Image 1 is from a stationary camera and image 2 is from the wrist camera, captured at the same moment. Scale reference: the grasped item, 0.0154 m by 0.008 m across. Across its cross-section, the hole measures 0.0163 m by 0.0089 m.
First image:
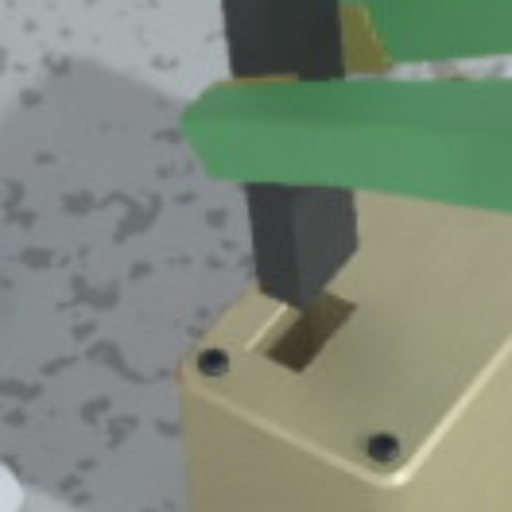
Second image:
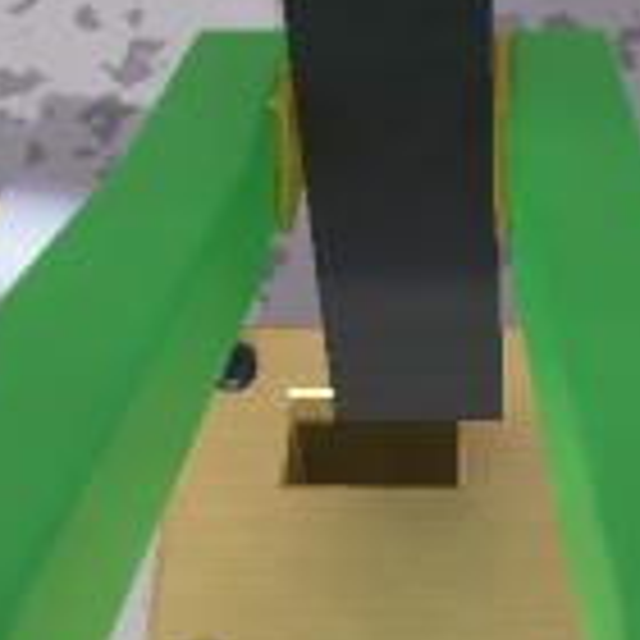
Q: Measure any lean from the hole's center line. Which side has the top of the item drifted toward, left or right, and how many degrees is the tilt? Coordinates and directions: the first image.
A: Left, 3°

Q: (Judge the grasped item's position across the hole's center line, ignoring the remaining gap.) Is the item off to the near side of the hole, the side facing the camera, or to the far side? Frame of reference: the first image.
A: far

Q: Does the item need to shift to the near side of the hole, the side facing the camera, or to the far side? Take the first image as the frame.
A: near

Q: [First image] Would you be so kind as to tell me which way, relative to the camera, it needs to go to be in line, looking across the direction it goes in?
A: Toward the camera

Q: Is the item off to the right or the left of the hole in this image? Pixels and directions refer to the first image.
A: The right

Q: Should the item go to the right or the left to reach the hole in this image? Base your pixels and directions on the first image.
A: The left

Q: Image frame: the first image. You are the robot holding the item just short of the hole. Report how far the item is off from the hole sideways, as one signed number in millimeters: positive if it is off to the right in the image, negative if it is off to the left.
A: +1.1 mm
